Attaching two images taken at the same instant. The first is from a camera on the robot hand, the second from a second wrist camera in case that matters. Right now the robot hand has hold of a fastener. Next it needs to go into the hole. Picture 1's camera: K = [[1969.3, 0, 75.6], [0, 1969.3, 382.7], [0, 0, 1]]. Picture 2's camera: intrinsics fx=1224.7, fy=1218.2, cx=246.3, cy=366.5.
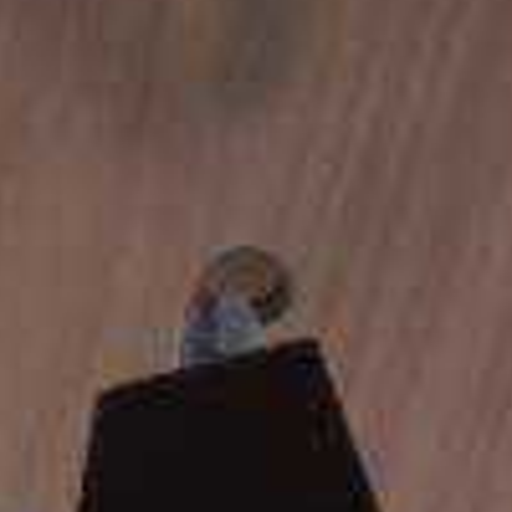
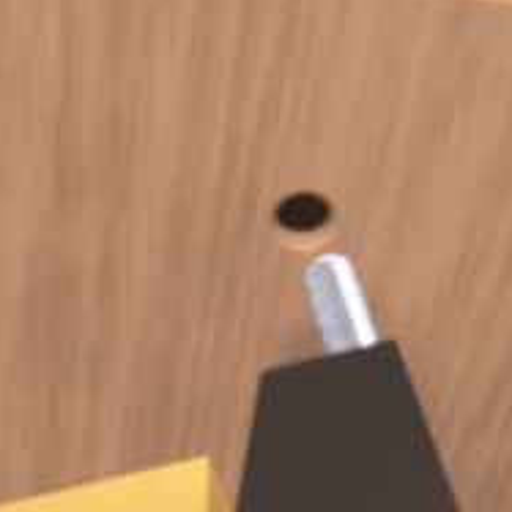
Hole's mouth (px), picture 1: [244, 288]
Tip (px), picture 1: [218, 324]
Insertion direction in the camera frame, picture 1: [-0.01, -0.60, 0.80]
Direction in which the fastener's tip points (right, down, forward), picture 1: [0.11, -0.49, 0.86]
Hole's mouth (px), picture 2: [303, 221]
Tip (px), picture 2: [329, 273]
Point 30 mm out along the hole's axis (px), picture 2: [320, 366]
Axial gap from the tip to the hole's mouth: 8.3 mm
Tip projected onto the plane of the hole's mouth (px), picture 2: [325, 237]
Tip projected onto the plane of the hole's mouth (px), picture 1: [211, 264]

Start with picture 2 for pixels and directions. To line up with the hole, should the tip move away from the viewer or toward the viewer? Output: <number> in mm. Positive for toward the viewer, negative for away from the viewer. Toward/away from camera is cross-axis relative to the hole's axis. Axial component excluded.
+2.7

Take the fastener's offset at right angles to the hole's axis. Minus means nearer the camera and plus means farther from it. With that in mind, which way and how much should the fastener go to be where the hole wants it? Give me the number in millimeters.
-2.7 mm

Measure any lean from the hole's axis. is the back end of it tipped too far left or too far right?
right

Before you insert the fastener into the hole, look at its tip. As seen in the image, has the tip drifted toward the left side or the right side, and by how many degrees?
The left side, 6.0 degrees

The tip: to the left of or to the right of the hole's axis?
Right

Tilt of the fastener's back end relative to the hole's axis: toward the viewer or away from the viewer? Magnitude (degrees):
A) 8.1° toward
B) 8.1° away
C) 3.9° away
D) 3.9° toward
B

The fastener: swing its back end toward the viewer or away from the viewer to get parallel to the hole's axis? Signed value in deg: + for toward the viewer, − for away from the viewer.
+8.1
